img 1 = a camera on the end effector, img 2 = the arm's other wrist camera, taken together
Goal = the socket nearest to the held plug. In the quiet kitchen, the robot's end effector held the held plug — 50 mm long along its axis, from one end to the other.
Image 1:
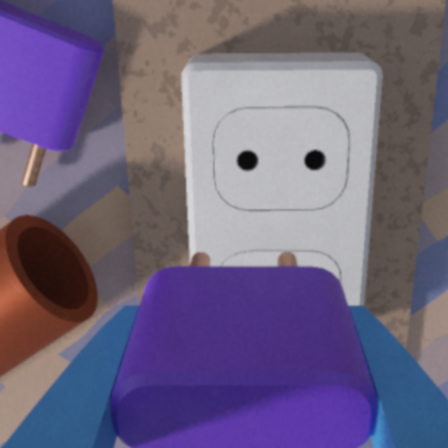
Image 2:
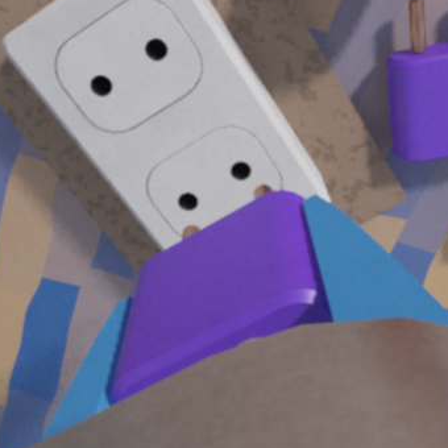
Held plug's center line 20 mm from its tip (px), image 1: (243, 308)
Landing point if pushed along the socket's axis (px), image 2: (226, 144)
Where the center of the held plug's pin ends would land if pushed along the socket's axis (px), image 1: (243, 192)
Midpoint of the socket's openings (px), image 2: (214, 186)

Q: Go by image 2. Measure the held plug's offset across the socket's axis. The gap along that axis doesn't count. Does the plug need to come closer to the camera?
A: No.

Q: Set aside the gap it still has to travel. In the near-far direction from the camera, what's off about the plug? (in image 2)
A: It's too near the camera.
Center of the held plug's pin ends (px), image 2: (227, 212)

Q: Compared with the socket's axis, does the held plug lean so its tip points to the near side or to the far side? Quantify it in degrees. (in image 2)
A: 0 deg

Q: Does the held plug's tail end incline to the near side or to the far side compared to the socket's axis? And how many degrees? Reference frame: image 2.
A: 0 deg
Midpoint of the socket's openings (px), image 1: (281, 160)
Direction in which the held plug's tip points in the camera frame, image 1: [0.00, -0.37, 0.93]
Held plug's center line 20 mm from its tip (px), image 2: (227, 262)
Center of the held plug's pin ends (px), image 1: (243, 259)

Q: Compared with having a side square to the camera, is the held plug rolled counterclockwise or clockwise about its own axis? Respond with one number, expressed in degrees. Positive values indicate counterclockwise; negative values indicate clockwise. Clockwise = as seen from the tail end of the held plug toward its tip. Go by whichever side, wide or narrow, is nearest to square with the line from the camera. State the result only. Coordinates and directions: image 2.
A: 32
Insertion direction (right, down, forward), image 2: [0.00, -0.37, 0.93]
